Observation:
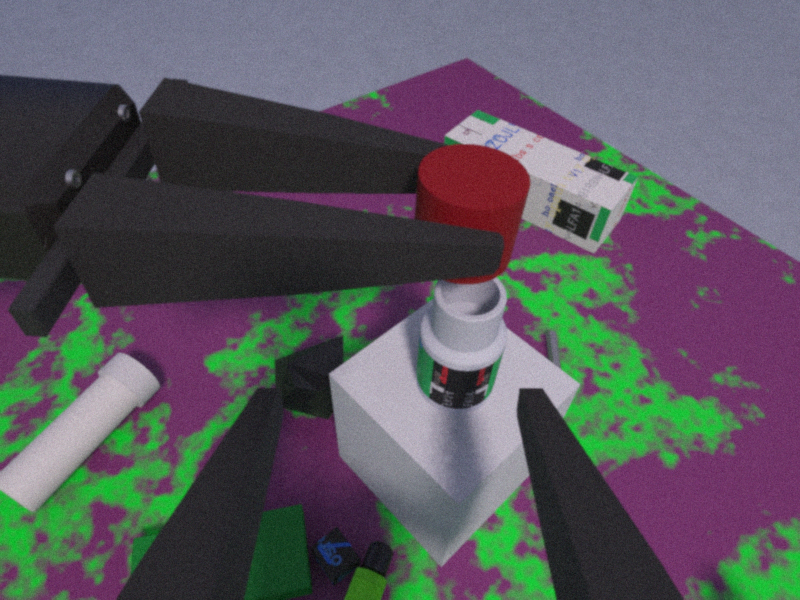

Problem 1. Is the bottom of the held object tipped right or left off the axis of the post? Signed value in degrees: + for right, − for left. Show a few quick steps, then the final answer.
Bottom at (461, 249)
20 mm back along its center line: (470, 199)
If it were straight, that would be at (468, 200)
The difference has a component of 1.4 px right
At about 3.44 px/mm, that's 1.4 / 3.44 = 0.4 mm
Its back end leans asin(0.4 / 20) = 1° that way, so its bottom points left
Final answer: -1

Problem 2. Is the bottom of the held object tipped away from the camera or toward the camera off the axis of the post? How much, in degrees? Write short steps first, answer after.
If it were straight, the held object would be seen about 46° from end-on
It's seen about 49° from end-on
Its back end leans 49 - 46 = 3° away from the camera, so its bottom points toward the camera
Final answer: 3 degrees toward

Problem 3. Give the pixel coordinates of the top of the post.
(470, 292)

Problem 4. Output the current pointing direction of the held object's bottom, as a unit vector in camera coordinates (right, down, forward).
[-0.05, 0.68, 0.73]

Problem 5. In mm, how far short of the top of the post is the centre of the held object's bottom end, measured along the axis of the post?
20.1 mm

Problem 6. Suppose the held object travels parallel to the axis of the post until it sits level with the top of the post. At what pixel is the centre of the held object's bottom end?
(454, 291)

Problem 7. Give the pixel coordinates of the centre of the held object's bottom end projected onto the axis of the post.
(478, 250)
